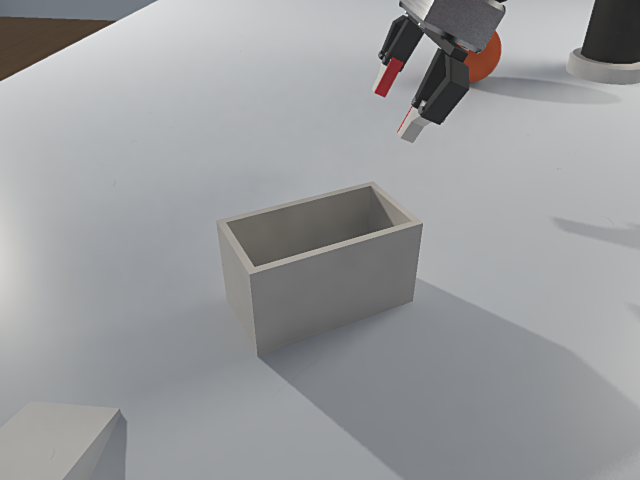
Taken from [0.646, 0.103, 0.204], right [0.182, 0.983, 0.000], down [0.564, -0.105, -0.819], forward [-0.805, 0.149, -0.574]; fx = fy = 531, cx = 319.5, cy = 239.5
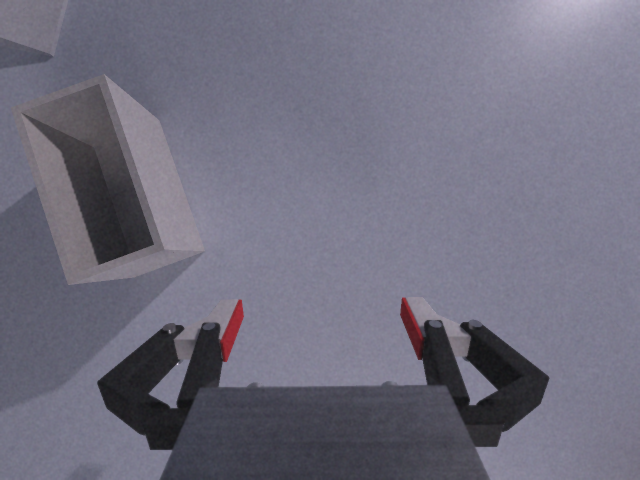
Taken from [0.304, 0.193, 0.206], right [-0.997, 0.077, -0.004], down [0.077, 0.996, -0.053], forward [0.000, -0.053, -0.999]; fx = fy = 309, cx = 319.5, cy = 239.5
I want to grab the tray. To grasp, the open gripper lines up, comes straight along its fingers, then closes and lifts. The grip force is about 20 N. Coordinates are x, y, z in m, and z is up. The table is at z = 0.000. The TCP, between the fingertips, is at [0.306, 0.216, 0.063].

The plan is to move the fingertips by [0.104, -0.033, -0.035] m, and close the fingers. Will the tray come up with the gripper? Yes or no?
Yes
